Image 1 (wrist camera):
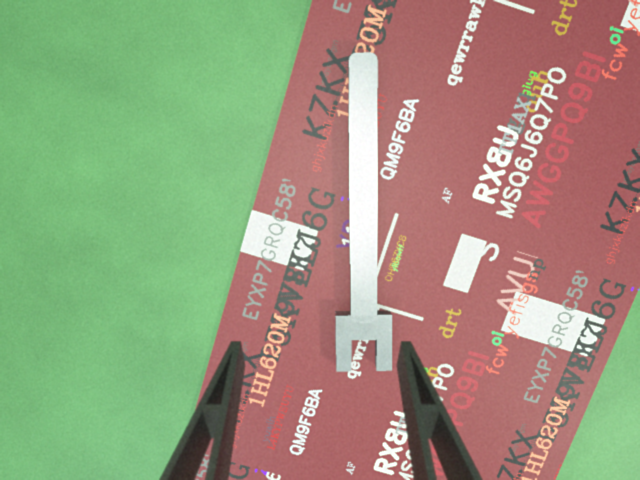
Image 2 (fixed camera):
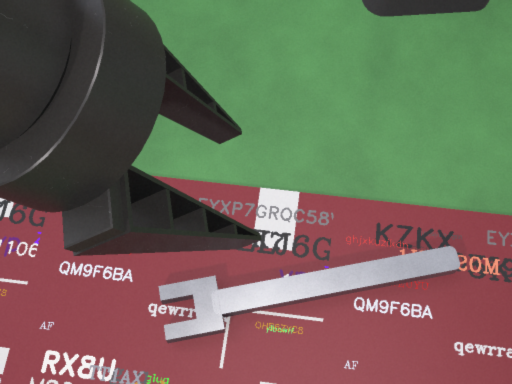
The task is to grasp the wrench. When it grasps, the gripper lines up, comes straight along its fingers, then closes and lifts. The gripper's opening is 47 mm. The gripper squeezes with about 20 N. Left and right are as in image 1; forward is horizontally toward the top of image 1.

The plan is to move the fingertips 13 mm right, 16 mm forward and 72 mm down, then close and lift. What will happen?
The fingers miss it, and close on air.

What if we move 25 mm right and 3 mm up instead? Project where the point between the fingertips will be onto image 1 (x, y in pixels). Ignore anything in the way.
(404, 357)

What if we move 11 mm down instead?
(320, 339)

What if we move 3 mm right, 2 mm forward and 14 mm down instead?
(329, 331)

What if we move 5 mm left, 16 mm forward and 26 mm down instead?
(306, 280)

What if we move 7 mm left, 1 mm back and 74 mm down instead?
(305, 291)

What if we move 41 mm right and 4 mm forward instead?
(457, 341)

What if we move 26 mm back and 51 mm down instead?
(320, 361)

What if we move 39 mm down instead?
(320, 312)
